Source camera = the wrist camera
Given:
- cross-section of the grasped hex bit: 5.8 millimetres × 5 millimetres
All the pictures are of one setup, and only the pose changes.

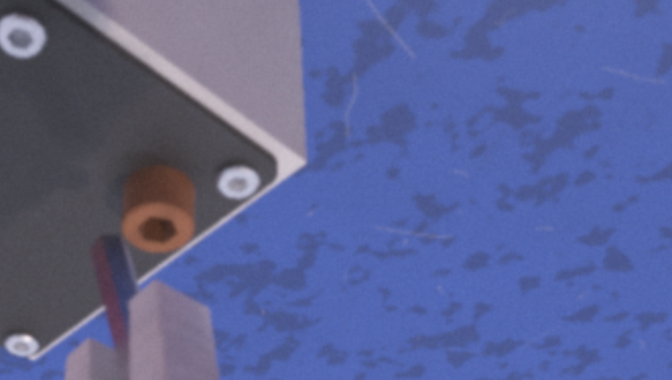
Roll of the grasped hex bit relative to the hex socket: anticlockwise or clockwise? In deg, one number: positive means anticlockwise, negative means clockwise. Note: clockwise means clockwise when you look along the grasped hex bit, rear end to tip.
2
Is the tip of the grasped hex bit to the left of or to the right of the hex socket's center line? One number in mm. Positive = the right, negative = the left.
-7
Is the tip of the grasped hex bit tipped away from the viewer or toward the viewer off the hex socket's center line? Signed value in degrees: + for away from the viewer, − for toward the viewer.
14
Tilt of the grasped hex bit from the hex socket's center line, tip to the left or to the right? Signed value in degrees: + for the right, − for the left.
-12

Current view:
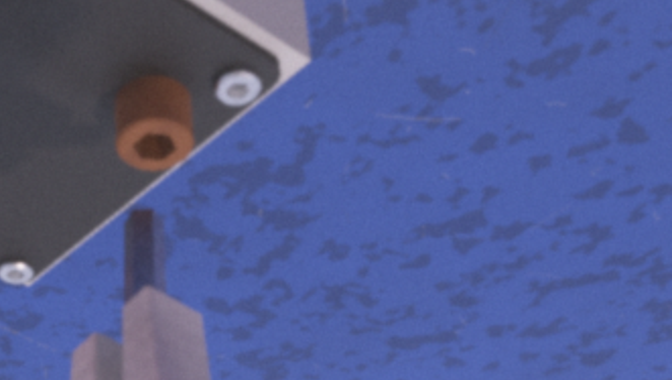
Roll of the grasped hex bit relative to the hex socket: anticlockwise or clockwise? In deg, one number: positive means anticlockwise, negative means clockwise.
12
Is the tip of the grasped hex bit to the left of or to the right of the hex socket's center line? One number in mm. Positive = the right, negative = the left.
-2
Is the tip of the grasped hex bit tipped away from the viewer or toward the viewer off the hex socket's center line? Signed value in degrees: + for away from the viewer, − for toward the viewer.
12
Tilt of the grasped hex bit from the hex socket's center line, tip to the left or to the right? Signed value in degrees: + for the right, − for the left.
1
